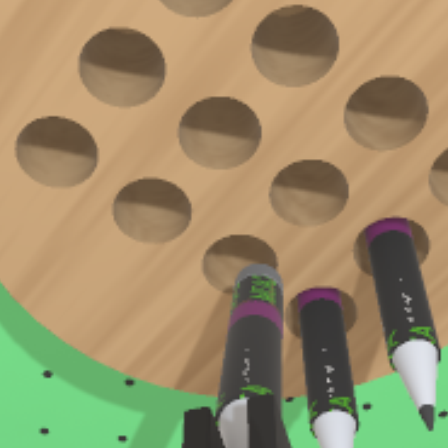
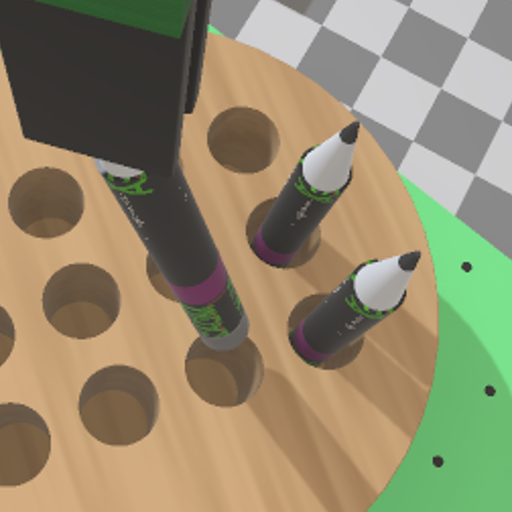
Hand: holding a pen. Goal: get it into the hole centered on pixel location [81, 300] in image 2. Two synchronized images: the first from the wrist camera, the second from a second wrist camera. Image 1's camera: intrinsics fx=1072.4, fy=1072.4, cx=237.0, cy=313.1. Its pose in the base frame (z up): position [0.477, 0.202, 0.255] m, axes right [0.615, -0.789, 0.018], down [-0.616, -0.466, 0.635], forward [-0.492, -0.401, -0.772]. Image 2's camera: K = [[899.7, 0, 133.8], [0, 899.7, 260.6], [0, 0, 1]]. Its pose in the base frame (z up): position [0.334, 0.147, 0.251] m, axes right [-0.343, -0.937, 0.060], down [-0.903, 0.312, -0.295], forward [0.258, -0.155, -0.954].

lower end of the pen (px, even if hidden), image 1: [258, 285]
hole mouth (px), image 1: [219, 133]
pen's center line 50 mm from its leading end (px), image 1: [252, 368]
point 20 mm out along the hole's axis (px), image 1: [220, 183]
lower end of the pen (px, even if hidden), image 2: [224, 328]
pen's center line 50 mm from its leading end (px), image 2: [170, 224]
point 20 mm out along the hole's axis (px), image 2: [82, 276]
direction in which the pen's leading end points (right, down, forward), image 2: [0.27, 0.41, 0.87]
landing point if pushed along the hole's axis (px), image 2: [215, 341]
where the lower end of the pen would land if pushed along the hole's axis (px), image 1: [256, 249]
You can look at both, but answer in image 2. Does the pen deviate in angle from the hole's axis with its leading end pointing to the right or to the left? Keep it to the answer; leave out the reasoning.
right
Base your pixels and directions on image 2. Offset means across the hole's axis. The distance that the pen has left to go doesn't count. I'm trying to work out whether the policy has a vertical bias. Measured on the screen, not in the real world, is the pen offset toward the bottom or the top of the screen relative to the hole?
Bottom
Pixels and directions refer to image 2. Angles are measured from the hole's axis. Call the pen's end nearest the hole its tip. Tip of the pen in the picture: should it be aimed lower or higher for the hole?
higher
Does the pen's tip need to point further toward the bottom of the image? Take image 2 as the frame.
No
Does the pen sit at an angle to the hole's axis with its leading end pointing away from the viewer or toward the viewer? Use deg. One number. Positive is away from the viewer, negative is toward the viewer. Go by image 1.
20
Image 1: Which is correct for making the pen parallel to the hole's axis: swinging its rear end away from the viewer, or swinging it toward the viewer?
away
